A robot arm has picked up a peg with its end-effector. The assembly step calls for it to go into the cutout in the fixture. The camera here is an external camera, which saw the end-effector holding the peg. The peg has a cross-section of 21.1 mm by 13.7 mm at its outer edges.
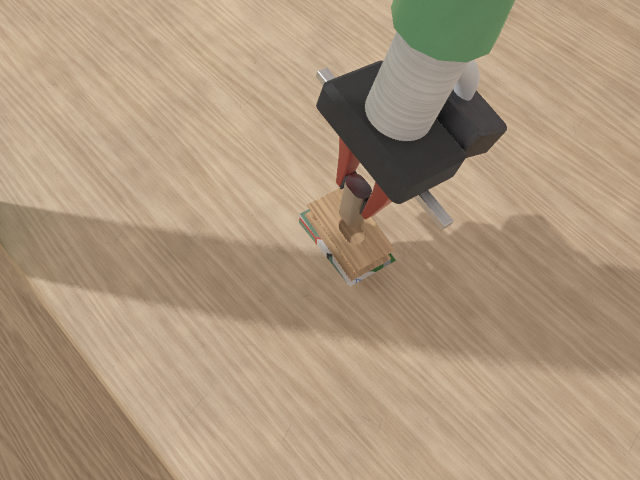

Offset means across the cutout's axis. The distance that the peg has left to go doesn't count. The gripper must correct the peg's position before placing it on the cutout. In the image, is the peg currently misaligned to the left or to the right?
To the left

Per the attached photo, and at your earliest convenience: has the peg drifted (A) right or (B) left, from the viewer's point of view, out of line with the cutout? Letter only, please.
B

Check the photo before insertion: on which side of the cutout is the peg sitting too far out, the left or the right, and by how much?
The left, 4 mm

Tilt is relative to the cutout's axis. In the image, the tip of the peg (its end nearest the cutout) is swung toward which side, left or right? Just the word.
right

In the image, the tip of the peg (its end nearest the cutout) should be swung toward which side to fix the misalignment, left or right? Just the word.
left

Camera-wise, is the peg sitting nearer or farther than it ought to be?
farther

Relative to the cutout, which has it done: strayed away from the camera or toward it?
away
